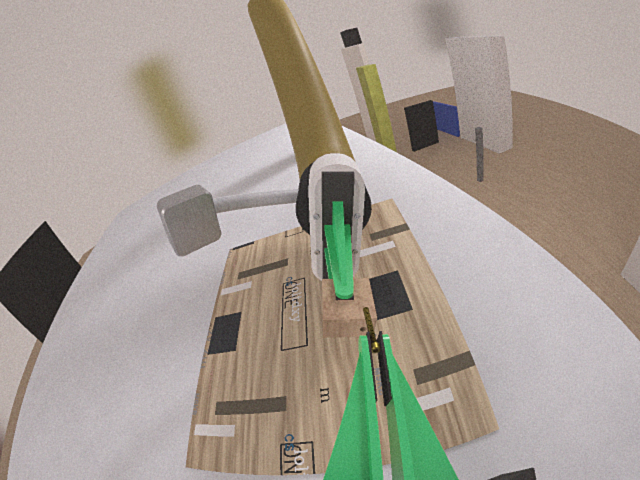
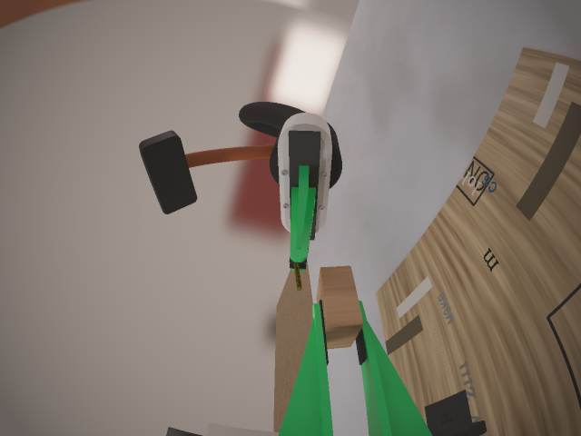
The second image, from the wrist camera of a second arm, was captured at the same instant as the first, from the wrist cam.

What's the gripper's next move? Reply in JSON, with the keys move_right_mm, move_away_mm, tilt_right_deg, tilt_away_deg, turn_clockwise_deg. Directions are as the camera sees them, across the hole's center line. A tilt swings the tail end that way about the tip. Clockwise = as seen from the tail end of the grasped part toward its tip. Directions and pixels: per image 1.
{"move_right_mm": -2.9, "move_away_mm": 16.8, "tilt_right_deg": -3, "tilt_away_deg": 3, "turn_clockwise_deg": 0}
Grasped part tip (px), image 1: [365, 308]
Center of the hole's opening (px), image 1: [363, 329]
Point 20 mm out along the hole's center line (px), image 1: [367, 360]
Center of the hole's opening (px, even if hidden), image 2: [330, 288]
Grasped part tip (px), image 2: [299, 289]
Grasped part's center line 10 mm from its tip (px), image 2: [297, 275]
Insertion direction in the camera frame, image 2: [0.02, 0.66, -0.75]
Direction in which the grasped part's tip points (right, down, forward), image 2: [0.08, 0.62, -0.78]
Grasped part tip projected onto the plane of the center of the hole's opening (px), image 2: [299, 289]
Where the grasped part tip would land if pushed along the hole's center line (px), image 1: [365, 308]
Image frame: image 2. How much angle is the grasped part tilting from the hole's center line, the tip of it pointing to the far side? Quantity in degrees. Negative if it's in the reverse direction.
-2
